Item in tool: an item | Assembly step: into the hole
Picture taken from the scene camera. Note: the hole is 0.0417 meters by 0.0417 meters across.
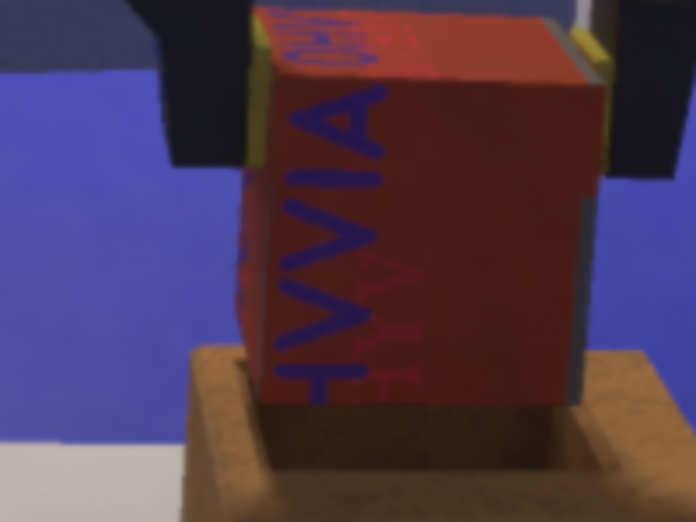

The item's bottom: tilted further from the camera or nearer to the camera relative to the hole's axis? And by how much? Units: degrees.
0°

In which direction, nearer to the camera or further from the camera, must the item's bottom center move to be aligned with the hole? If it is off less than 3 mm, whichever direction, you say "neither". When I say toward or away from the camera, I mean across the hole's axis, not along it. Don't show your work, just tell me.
neither

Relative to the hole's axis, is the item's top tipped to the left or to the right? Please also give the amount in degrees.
0°

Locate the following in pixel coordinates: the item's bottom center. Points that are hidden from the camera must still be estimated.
(403, 357)

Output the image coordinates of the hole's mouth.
(422, 413)

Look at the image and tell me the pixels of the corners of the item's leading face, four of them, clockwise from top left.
(234, 310), (532, 315), (582, 406), (258, 404)

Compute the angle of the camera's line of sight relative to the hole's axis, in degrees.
72°

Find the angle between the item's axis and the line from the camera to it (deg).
73°

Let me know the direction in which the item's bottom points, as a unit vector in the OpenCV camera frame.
[-0.10, 0.98, 0.19]

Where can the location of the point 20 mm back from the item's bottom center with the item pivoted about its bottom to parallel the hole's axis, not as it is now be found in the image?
(413, 206)
